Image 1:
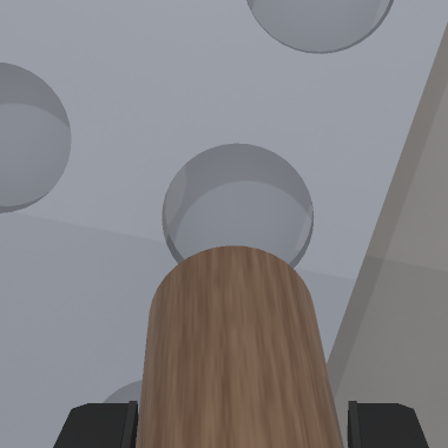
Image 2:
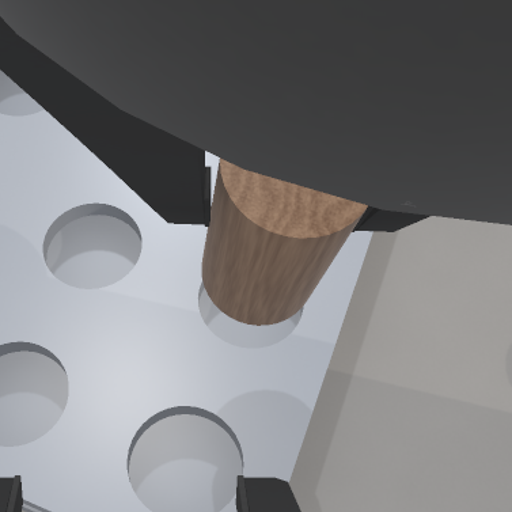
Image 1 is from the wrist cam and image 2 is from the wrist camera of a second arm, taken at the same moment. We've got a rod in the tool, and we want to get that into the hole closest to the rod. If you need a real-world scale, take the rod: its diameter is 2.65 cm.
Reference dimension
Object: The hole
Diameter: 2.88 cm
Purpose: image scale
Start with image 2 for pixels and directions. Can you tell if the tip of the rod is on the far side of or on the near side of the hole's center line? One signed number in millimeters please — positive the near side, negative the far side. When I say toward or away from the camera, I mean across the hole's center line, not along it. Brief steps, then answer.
Image 2: tip at [258, 270], hole at [250, 299]
Image 1: tip at [232, 321], hole at [237, 218]
Let g be the gap along the axis, d the offset away from image 2's camera, and s the offset to the right in image 2
s ≈ 1.0 mm
In image 2 it looks 7.0 mm out along the axis: 0.45 g + 0.89 d = 7.0
In image 1 it looks 16.3 mm out along the axis: 0.22 g - 0.97 d - 0.05 s = 16.3
Solving: g = 33.8 mm, d = -9.2 mm
Answer: 9.2

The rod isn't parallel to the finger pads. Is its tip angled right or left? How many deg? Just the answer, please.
Left, 4°

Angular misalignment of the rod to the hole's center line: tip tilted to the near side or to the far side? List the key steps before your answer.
Tip at [258, 270]
30 mm back along its center line: [276, 223]
If it were straight, that would be at [266, 198]
The difference has a component of 22.2 px to the near side
At about 4.18 px/mm, that's 22.2 / 4.18 = 5.3 mm
Its back end leans asin(5.3 / 30) = 10° that way, so its tip points to the far side
Answer: Far side

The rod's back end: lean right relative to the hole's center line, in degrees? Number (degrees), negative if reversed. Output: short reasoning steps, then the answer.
Tip at [258, 270]
30 mm back along its center line: [276, 223]
If it were straight, that would be at [266, 198]
The difference has a component of 11.9 px right
At about 5.04 px/mm, that's 11.9 / 5.04 = 2.4 mm
Its back end leans asin(2.4 / 30) = 5° that way, so its tip points left
Answer: 5

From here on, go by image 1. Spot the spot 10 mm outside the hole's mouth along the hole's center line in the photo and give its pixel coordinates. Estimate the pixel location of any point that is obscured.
[236, 230]

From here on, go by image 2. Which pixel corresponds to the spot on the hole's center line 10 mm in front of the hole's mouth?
[252, 282]

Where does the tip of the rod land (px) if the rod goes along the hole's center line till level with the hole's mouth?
[250, 330]

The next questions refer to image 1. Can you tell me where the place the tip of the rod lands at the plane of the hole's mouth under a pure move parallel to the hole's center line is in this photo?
[238, 266]

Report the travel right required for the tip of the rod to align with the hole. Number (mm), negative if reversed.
-0.1

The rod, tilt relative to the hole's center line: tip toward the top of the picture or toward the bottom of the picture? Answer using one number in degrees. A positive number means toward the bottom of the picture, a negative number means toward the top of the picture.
-11

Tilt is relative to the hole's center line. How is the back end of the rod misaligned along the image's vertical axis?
Tilted down
